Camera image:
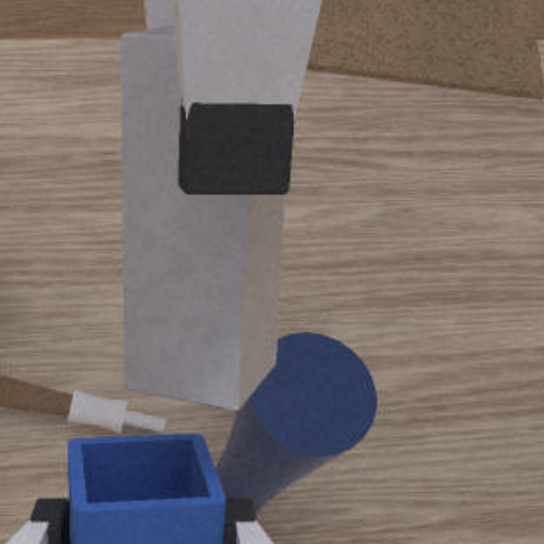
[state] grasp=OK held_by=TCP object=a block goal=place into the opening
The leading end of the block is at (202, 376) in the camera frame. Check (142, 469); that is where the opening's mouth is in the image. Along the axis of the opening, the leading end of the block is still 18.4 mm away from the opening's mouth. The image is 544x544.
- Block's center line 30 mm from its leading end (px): (206, 218)
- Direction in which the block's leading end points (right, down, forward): [-0.01, 0.93, 0.37]
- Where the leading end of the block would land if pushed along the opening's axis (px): (199, 465)
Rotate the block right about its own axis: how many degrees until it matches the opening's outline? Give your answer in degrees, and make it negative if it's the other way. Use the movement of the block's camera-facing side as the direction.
31.0
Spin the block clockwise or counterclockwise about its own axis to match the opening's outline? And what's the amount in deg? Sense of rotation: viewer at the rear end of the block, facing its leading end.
Counterclockwise, 31.0°
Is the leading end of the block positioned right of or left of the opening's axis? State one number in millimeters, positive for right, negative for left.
10.7
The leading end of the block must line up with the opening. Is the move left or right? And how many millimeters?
Left, 10.7 mm
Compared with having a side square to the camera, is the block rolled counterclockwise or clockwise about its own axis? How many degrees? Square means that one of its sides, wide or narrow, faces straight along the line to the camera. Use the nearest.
Clockwise, 21.0°
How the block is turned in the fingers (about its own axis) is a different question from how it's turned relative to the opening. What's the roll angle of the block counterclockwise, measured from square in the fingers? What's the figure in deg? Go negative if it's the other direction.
-31.0
